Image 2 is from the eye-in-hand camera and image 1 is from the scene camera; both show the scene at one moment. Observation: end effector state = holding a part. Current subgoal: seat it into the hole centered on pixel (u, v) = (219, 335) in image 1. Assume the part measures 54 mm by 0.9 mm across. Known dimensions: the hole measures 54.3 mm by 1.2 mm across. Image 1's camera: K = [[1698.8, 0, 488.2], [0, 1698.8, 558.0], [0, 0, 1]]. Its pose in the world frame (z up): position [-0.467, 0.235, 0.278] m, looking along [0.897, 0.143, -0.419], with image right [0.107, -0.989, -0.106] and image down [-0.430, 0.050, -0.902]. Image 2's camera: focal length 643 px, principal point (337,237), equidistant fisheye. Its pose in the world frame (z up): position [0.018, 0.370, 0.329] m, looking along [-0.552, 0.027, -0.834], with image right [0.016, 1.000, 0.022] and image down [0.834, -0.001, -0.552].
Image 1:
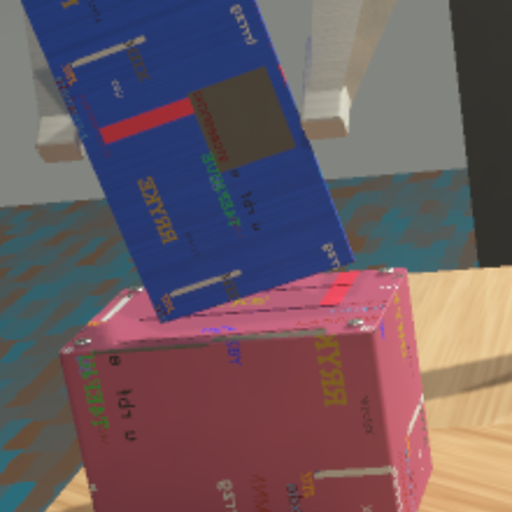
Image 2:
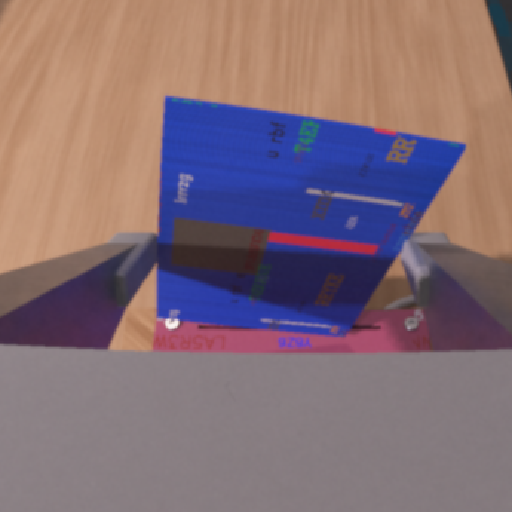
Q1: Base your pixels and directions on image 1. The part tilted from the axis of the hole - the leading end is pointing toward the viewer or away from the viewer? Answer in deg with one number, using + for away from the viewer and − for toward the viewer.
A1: -4
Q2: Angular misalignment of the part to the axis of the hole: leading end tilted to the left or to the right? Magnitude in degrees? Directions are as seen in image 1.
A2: 12° right
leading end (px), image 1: (256,293)
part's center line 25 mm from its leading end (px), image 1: (218,199)
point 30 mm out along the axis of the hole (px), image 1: (197,218)
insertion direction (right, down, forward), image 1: [0.11, 0.90, 0.42]
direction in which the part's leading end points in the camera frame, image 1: [0.33, 0.87, 0.37]
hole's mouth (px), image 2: (289,327)
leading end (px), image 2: (251,327)
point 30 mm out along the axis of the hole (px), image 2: (285,276)
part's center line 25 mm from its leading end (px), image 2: (265,286)
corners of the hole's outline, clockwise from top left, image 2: (203,324), (377,324), (378,328), (202,328)
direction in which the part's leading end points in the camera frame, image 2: [-0.25, 0.53, 0.81]
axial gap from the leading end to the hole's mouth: 0.0089 m
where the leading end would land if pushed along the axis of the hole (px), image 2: (254,340)
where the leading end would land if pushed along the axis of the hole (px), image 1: (262,327)
